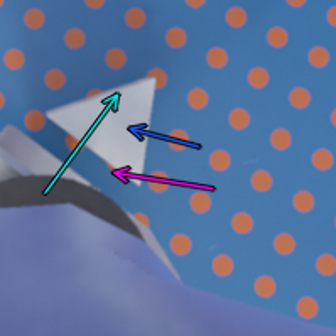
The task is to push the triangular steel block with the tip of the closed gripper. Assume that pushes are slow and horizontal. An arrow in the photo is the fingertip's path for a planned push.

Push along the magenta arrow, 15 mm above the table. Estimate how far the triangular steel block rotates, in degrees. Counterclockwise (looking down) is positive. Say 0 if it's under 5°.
-34
